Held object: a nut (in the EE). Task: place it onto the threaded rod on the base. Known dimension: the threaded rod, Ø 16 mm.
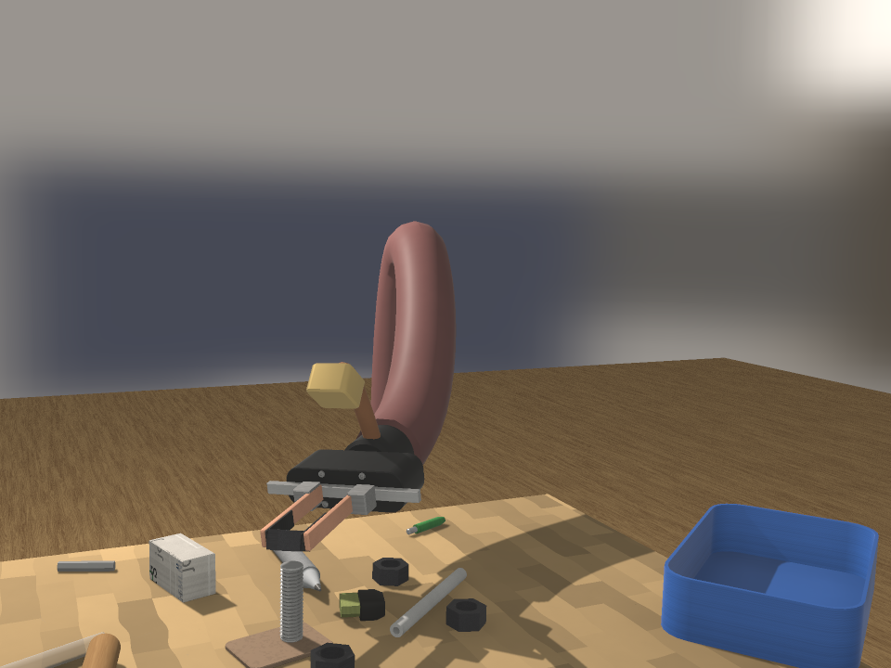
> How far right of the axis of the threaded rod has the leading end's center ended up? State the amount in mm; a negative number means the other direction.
-2.5
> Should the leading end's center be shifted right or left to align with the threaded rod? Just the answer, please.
Right
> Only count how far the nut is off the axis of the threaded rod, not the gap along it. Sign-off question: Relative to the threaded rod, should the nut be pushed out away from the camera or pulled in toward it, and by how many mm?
Out away from the camera, 4.5 mm
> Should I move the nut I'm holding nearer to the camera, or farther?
I should move it farther.
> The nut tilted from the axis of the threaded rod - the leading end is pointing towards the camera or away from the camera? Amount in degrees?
19 deg towards
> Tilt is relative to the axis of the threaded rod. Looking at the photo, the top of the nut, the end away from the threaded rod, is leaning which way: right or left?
right
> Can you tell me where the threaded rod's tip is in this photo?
(291, 564)
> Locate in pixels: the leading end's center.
(288, 550)
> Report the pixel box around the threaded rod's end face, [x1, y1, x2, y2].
[281, 560, 302, 568]
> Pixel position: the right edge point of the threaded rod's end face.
(302, 564)
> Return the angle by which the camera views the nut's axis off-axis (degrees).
89
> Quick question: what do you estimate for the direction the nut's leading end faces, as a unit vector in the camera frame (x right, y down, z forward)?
[-0.05, 0.97, -0.22]
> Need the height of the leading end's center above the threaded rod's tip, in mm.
11.8
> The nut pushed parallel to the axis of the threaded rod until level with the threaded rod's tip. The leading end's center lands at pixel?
(288, 567)
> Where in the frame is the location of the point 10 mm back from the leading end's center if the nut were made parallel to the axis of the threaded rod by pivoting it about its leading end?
(288, 536)
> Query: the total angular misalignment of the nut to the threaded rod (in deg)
20
